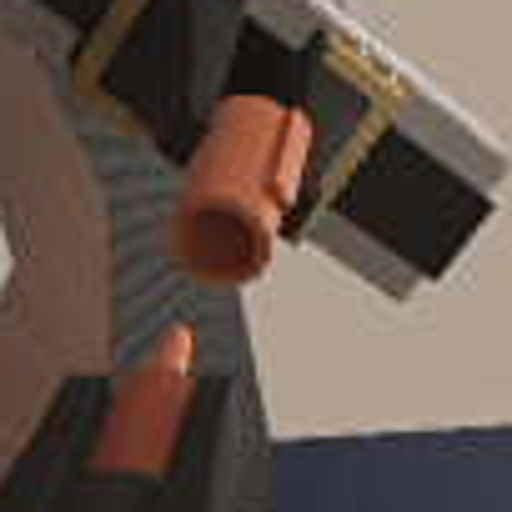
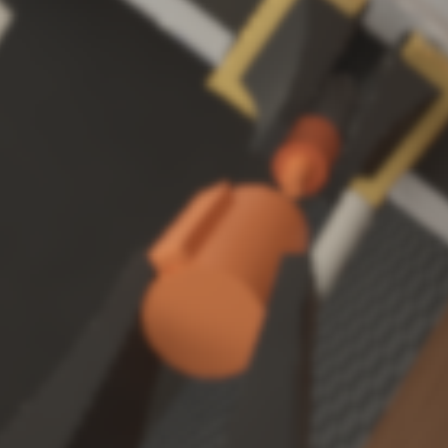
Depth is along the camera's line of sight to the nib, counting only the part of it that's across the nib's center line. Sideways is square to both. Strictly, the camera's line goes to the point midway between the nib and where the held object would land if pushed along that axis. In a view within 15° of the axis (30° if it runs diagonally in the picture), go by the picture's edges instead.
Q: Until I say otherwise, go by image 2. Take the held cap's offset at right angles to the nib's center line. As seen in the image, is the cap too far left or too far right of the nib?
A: Too far left
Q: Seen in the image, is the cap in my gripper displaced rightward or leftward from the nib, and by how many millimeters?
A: Leftward, 1 mm
